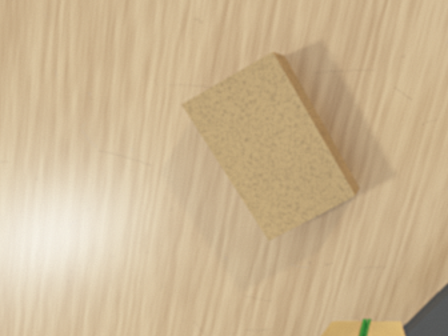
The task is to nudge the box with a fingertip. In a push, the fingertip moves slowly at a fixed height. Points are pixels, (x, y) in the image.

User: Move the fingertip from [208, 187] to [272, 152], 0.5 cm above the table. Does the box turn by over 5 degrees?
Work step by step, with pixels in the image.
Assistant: In the image, it goes mostly right.
The center of mass is at [276, 149].
The push's line passes through the center of mass.
Pushing right, through the center of mass, slides it with almost no turn.
Answer: No.
